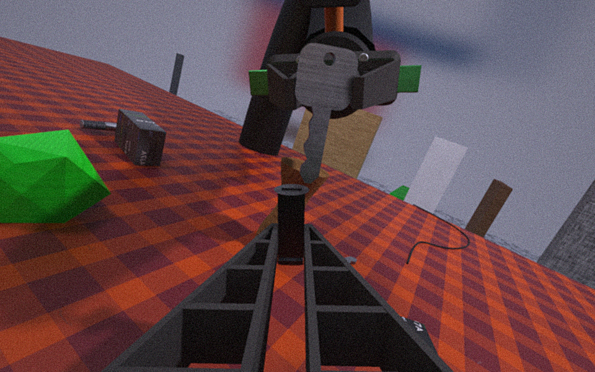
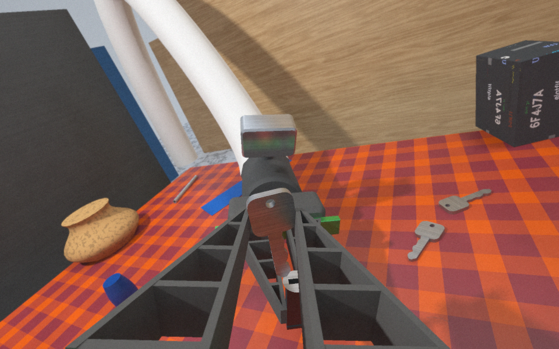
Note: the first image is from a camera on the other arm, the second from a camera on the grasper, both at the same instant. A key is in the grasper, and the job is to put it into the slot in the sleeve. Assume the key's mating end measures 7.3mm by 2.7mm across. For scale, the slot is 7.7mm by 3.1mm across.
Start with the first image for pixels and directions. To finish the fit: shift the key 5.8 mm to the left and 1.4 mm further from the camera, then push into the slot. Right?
No. Tilt the key's rear end 8° to the left, pivoting on its leading end. Roll it 5° clockwise, as seen from its rear end. Then make that move, and slide it straight in.

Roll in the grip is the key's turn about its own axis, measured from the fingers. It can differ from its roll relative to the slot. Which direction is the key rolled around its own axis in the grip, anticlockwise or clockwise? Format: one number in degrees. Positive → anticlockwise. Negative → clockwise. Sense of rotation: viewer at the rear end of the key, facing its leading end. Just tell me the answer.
13
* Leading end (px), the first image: (307, 182)
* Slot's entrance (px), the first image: (291, 189)
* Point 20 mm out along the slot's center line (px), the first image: (292, 136)
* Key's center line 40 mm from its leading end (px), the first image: (327, 66)
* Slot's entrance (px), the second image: (296, 281)
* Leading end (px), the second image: (284, 274)
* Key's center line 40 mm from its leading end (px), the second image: (270, 205)
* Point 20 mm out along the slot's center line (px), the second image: (297, 248)
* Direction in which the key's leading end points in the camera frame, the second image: [0.15, 0.88, 0.45]
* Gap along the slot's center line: 3.5 mm
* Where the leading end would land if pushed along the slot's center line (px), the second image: (284, 280)
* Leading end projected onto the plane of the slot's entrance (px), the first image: (306, 190)

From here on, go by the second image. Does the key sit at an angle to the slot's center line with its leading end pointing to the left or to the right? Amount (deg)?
Right, 8°

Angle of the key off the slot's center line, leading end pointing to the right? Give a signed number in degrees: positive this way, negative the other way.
8
